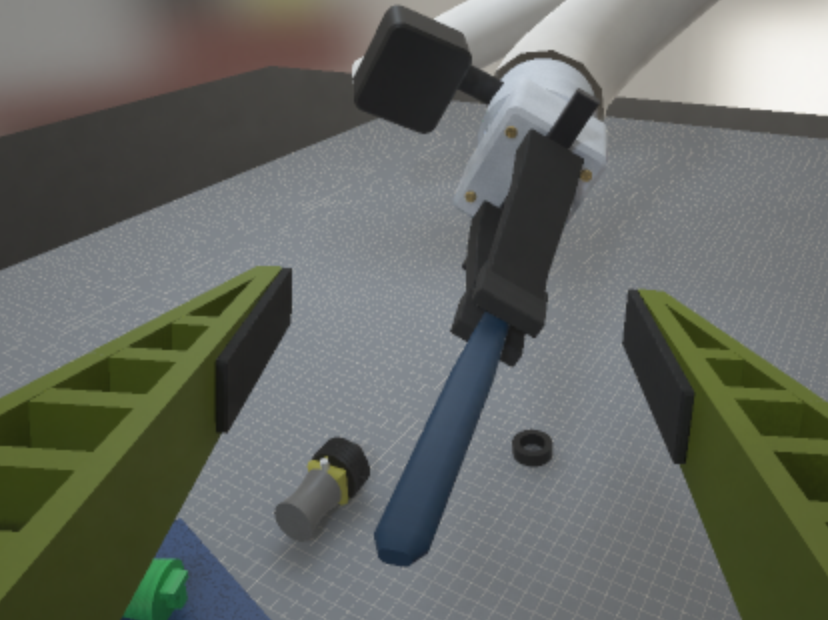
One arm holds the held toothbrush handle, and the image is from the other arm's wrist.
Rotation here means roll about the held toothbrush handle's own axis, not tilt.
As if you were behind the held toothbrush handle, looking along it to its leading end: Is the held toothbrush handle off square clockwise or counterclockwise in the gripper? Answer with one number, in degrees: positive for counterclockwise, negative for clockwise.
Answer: -32
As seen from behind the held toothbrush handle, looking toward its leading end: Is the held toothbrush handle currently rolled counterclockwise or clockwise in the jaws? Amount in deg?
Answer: Clockwise, 32°
